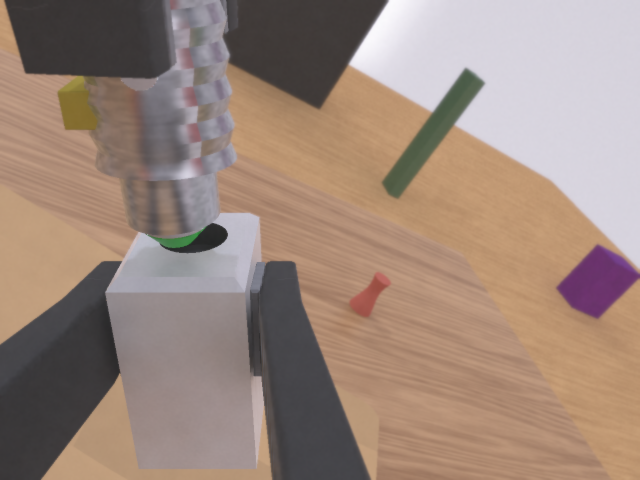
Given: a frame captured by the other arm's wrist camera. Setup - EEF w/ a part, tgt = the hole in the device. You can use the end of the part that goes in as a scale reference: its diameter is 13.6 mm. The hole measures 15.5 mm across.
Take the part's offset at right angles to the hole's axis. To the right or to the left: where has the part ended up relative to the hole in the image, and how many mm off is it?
To the left, 3.6 mm

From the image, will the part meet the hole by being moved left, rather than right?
No

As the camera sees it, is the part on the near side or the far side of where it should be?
the near side

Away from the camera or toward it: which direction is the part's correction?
Away from the camera.
